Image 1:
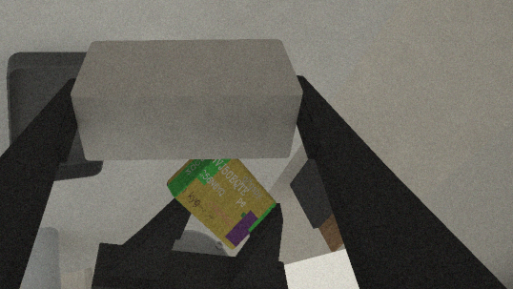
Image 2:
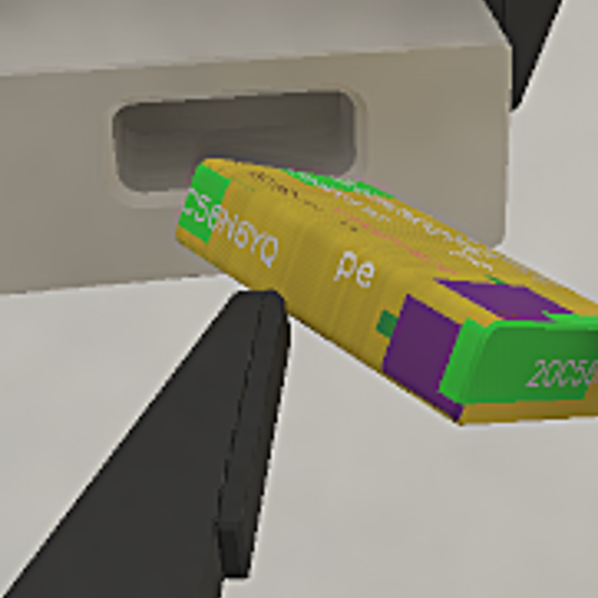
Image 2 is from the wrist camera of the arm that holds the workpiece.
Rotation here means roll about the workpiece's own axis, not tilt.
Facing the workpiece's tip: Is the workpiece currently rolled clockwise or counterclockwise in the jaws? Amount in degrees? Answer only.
counterclockwise, 27°
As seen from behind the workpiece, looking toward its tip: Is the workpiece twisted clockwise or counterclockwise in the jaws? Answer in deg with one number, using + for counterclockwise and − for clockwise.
-27
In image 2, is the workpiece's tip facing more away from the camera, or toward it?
away
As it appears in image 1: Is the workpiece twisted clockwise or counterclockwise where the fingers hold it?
counterclockwise
